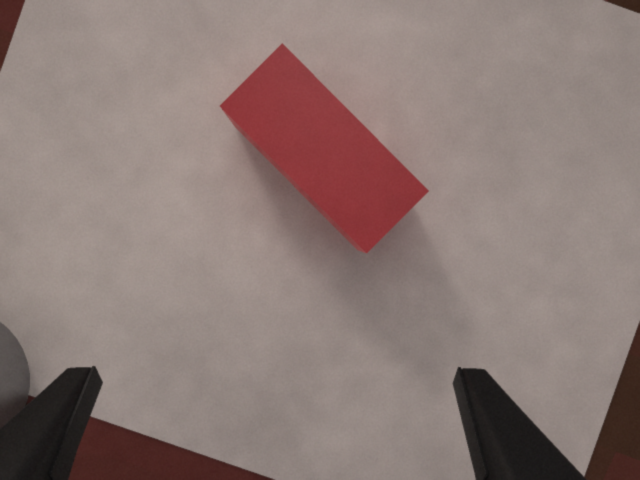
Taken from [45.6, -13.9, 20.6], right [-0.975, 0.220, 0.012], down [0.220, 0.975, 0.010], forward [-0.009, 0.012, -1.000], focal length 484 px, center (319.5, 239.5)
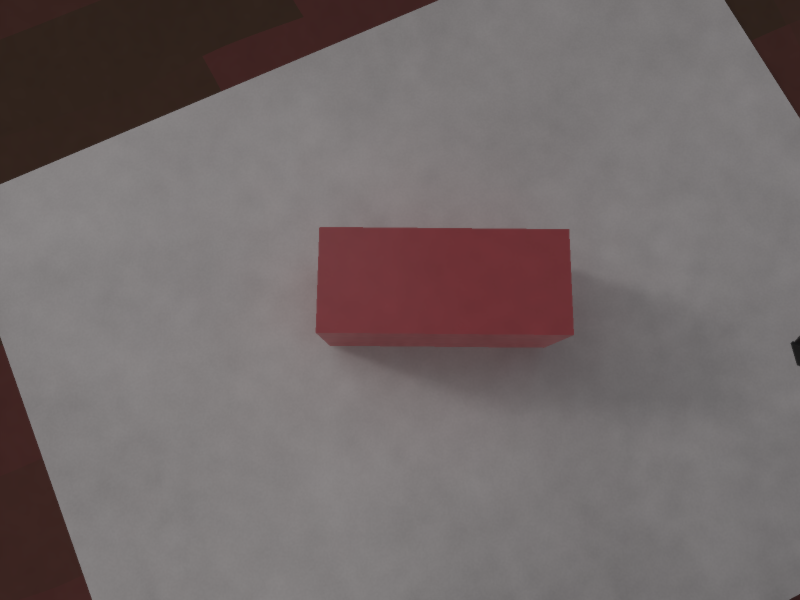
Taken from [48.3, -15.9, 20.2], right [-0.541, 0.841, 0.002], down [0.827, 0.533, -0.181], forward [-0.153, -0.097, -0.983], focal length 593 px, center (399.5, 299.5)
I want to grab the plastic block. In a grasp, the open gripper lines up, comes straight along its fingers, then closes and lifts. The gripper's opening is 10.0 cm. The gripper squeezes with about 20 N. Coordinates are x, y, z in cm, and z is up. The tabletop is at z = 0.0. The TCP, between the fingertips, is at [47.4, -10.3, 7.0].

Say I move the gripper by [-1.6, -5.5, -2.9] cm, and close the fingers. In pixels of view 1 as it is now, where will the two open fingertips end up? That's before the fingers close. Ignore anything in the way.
[147, 180] and [440, 182]

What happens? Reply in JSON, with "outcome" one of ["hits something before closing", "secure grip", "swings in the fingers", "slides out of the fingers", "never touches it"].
{"outcome": "never touches it"}

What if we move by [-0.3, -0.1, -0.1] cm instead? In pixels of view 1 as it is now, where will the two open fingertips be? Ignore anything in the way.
[109, 366] and [462, 367]

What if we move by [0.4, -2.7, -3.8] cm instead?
[119, 272] and [397, 273]

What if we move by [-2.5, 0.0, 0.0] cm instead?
[185, 354] and [540, 355]

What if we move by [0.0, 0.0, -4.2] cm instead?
[150, 341] and [421, 342]

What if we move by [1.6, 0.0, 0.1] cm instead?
[41, 387] and [400, 388]

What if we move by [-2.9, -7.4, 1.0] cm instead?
[127, 81] and [512, 85]

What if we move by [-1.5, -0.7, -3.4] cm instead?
[180, 317] and [465, 318]
